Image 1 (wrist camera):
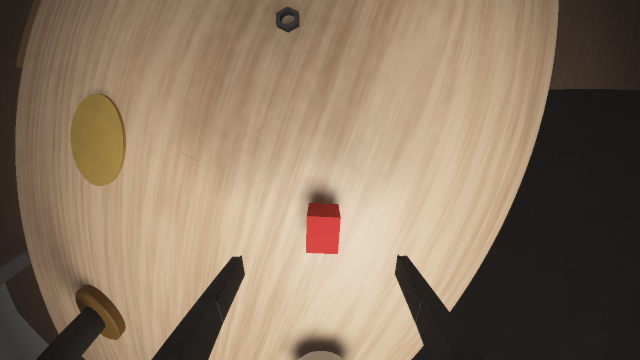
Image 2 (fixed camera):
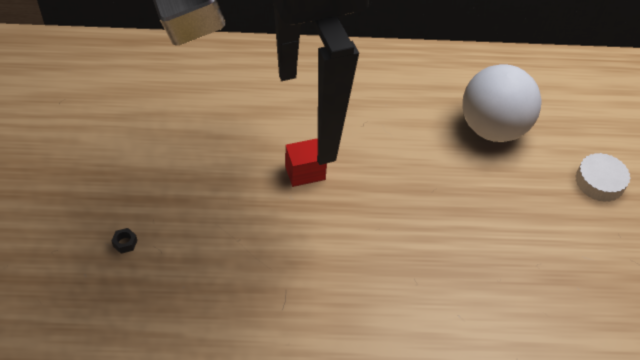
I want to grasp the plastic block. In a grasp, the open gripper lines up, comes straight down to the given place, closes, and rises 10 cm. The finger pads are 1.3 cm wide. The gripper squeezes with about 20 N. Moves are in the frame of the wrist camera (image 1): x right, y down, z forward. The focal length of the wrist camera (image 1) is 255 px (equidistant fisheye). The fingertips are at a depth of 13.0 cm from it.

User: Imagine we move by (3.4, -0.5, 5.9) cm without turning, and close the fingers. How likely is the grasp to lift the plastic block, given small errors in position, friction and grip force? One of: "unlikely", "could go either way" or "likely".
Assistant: could go either way

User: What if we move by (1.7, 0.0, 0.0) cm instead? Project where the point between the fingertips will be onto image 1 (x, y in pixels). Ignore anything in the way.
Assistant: (352, 267)

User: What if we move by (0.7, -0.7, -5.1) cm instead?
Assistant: (340, 297)

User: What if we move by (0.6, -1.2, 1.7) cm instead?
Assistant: (329, 238)

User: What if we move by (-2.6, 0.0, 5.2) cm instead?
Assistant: (283, 243)

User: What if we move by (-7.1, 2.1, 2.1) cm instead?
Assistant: (212, 281)

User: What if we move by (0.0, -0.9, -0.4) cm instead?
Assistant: (319, 254)

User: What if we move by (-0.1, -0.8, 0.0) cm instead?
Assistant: (316, 253)
